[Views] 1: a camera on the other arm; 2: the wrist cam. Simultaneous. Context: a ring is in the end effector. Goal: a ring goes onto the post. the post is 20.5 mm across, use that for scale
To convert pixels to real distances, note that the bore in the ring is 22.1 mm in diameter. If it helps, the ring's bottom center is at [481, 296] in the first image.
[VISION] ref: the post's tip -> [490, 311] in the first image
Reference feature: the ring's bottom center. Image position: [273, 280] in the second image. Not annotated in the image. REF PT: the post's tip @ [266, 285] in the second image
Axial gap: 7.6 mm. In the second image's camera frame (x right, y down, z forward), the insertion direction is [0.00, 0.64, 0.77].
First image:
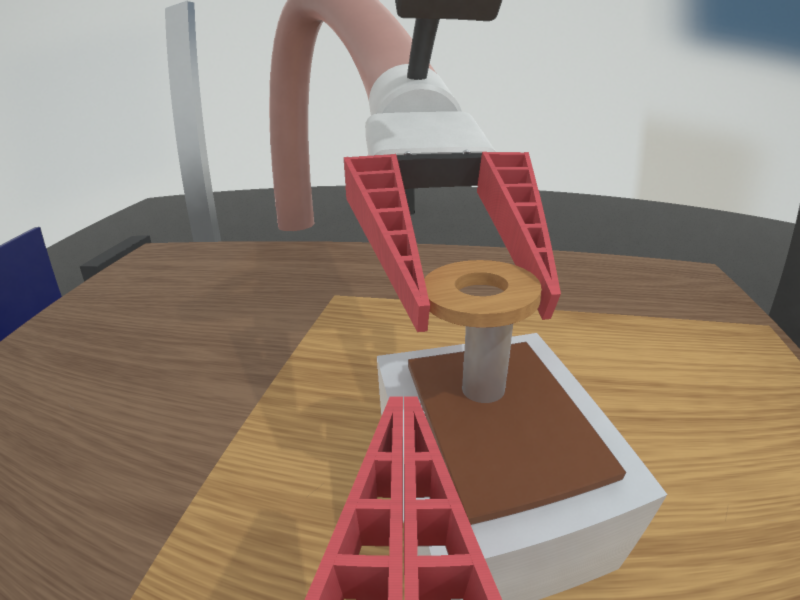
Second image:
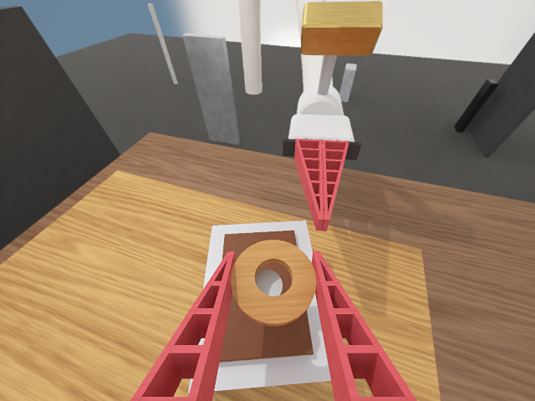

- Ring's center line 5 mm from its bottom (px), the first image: [481, 285]
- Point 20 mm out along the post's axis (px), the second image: [265, 272]
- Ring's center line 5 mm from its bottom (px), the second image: [273, 276]
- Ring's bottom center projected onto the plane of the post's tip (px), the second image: [273, 284]
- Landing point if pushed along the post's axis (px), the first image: [480, 312]
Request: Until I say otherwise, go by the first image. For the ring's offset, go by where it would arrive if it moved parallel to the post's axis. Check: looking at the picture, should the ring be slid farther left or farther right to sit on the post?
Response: Farther right
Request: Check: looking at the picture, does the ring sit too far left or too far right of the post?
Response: Too far left
